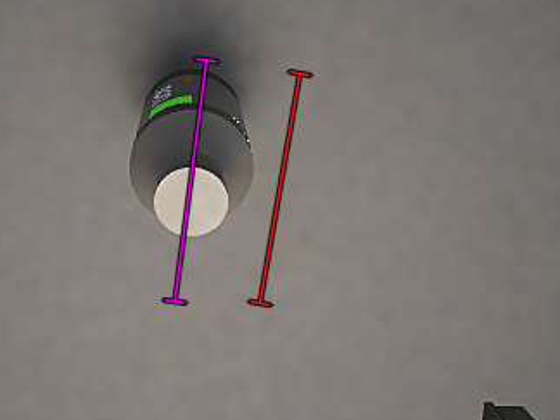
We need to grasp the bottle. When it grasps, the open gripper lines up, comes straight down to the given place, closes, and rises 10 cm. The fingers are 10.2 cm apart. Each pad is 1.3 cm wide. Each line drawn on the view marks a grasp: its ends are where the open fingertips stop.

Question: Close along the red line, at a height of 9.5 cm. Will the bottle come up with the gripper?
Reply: No
